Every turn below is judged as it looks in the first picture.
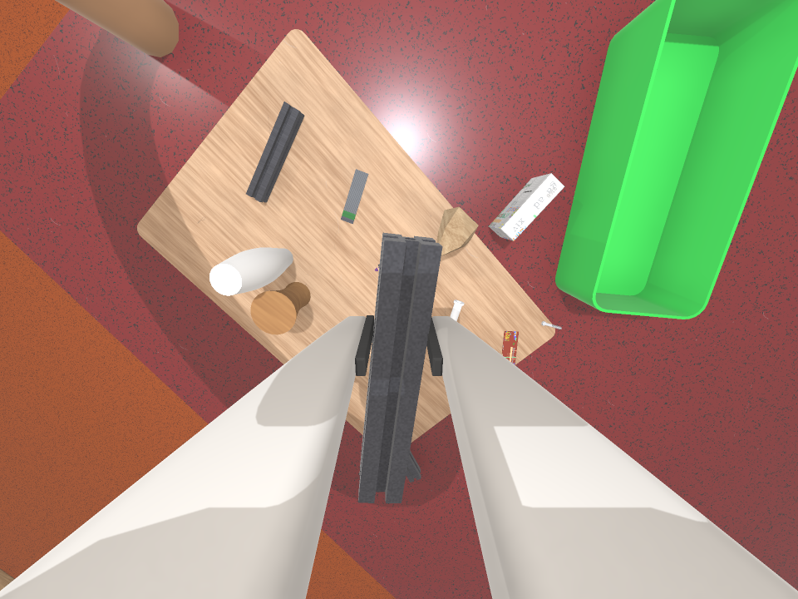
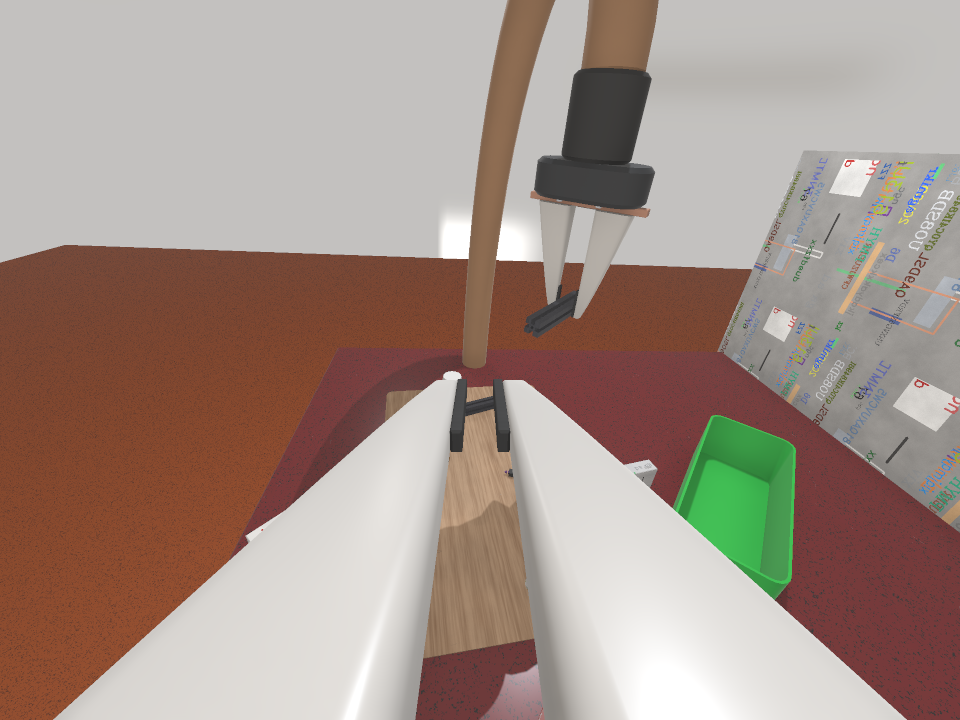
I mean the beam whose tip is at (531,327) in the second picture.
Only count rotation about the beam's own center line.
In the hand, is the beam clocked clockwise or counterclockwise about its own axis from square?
Counterclockwise
